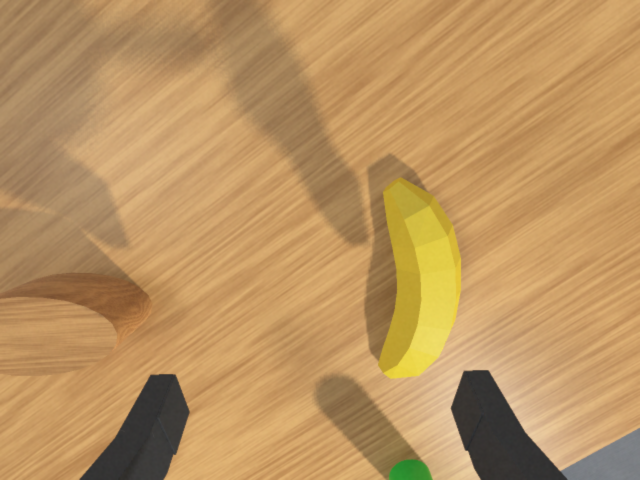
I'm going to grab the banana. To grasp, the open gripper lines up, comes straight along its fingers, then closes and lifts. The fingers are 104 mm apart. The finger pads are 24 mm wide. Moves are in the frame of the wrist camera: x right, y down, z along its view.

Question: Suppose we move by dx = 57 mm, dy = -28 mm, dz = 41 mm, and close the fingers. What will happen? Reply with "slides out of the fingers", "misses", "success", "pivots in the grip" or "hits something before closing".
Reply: success

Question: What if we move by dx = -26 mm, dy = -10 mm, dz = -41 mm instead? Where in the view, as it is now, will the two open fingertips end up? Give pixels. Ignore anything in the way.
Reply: [21, 427] and [421, 422]

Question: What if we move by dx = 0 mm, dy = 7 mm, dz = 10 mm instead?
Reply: [192, 399] and [447, 395]

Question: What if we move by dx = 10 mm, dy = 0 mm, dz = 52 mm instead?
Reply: [241, 349] and [436, 347]

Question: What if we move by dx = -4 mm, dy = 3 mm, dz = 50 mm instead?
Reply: [213, 356] and [411, 354]

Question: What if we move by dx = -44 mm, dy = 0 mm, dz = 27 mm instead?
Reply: [111, 367] and [338, 364]

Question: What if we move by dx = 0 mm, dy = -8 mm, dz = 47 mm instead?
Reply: [219, 337] and [420, 335]

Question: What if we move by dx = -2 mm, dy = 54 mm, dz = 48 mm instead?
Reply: [217, 456] and [416, 454]
